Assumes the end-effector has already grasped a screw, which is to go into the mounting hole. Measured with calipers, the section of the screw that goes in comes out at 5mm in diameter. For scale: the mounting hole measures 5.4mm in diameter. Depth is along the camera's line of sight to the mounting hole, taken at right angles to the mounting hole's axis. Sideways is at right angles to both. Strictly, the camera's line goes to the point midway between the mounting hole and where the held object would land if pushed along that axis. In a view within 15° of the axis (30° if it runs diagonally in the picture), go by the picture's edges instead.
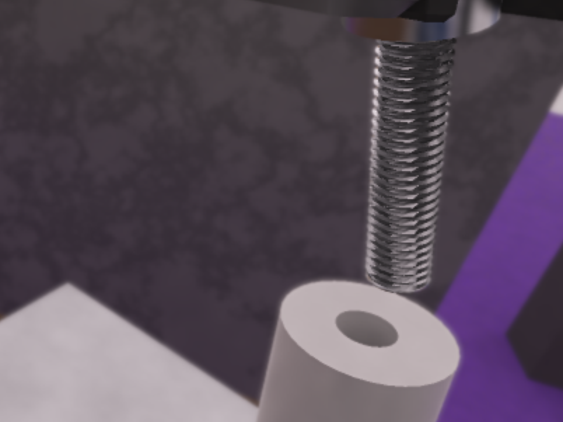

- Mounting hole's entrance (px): x=366, y=328
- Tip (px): x=397, y=276
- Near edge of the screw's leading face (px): x=392, y=294
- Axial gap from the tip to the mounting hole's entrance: 8.1 mm
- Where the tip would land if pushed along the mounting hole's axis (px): x=373, y=351
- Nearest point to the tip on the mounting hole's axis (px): x=388, y=255

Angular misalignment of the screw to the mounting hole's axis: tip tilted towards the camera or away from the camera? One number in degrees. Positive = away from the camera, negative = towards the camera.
+8

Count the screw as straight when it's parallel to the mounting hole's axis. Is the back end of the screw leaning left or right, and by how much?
Left, 9°

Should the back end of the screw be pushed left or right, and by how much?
Right, 9°

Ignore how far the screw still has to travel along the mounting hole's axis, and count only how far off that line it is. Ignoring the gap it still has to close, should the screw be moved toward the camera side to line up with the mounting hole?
No
